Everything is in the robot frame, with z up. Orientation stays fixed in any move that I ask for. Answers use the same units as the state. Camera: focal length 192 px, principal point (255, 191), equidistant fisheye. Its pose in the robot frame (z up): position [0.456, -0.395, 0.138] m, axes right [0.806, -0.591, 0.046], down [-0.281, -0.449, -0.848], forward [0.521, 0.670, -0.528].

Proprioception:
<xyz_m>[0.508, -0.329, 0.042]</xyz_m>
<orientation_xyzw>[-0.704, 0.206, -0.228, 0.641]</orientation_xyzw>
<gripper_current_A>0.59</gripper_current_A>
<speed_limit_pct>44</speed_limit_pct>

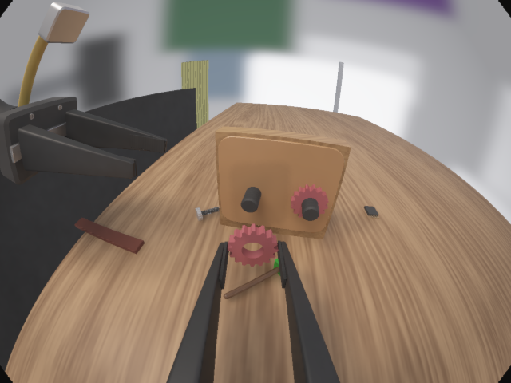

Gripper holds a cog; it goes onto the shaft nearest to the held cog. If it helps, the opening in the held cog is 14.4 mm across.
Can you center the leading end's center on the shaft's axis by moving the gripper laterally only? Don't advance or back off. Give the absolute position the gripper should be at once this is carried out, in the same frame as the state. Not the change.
[0.501, -0.322, 0.046]
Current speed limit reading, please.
44%
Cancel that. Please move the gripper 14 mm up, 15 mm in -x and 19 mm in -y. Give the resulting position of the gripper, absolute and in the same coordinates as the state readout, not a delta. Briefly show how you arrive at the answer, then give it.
Now at [0.508, -0.329, 0.042]
Move by [-0.015, -0.019, 0.014]
x: 0.508 - 0.015 = 0.493
y: -0.329 - 0.019 = -0.348
z: 0.042 + 0.014 = 0.056
So: [0.493, -0.348, 0.056]
